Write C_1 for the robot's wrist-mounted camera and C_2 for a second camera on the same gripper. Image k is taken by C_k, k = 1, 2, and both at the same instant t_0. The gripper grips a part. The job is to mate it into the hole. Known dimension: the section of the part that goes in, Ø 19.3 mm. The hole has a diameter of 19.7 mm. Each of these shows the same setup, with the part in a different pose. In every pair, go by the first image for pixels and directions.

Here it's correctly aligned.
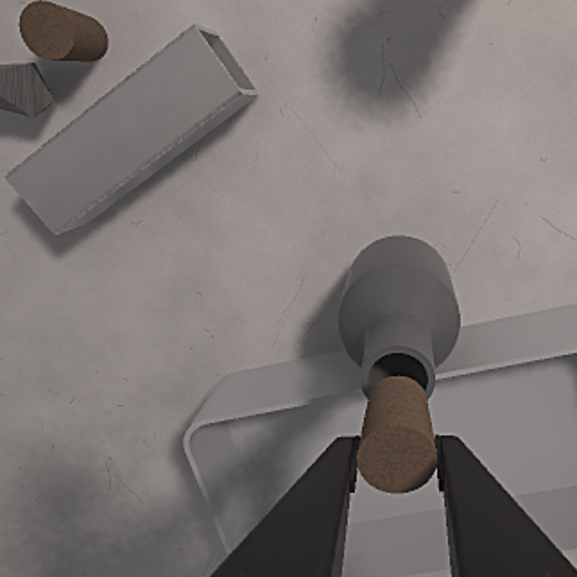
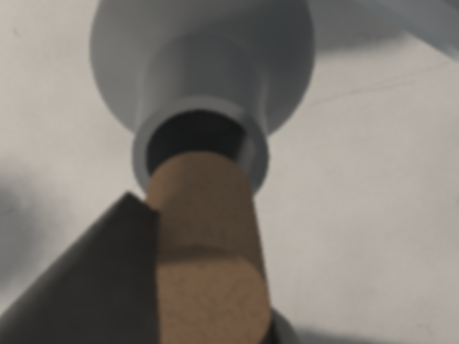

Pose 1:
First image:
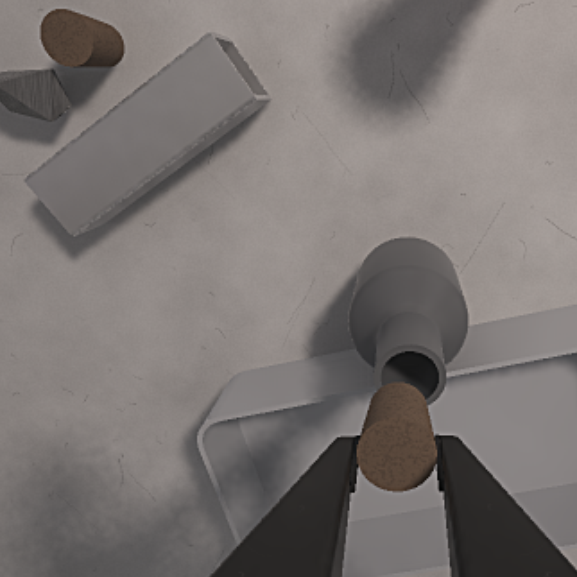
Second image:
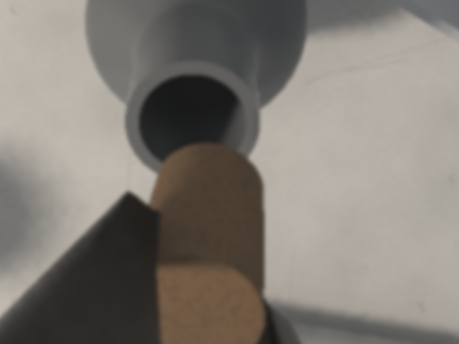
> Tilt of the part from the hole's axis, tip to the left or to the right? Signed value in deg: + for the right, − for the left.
0
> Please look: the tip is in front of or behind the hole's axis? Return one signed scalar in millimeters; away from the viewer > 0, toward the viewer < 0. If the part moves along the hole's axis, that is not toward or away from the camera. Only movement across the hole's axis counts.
0.6
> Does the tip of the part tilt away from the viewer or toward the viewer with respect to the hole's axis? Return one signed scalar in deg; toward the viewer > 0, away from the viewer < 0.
-8
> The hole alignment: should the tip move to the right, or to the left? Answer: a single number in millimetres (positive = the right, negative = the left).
3.8
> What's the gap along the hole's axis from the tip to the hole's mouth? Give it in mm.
19.8 mm
